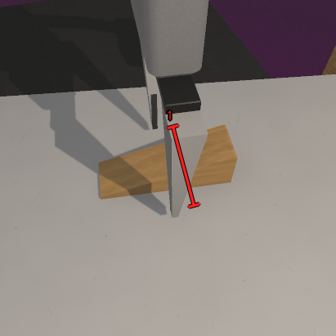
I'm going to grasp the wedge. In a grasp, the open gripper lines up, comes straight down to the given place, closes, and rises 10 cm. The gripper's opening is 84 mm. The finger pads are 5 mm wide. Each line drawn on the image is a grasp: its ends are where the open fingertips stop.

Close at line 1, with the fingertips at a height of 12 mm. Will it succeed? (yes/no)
yes
